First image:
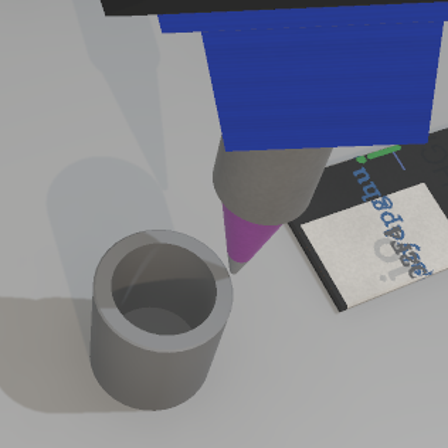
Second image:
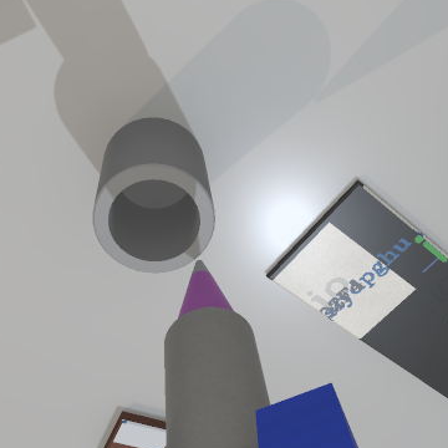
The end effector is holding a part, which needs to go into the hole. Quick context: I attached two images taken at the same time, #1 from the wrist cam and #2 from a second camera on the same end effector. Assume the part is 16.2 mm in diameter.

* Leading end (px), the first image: (233, 270)
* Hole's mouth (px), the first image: (164, 288)
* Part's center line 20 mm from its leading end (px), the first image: (253, 211)
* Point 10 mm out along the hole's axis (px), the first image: (170, 260)
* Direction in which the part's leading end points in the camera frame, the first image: [-0.25, 0.40, 0.88]
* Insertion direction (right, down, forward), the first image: [-0.25, 0.40, 0.88]
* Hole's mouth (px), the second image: (154, 222)
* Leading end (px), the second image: (199, 263)
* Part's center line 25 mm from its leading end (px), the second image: (208, 333)
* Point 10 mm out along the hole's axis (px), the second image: (154, 245)
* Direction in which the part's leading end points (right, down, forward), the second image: [-0.10, -0.54, 0.83]
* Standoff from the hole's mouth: 1.2 mm
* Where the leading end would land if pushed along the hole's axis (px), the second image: (198, 260)
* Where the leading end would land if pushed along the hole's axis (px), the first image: (232, 273)

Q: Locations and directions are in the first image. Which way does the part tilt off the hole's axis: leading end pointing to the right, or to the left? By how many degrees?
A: 0°

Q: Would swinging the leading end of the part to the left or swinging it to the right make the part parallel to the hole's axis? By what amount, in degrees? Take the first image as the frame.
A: 0°

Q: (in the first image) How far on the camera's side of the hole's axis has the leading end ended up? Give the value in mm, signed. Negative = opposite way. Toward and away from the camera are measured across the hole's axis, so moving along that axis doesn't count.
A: -7.0

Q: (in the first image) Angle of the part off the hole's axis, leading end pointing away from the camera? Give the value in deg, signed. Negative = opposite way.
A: 0

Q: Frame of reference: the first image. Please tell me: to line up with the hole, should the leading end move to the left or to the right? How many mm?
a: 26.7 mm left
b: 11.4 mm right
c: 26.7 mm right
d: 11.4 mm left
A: d

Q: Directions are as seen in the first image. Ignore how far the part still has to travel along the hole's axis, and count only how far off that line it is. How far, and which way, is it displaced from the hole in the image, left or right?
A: 11.4 mm right
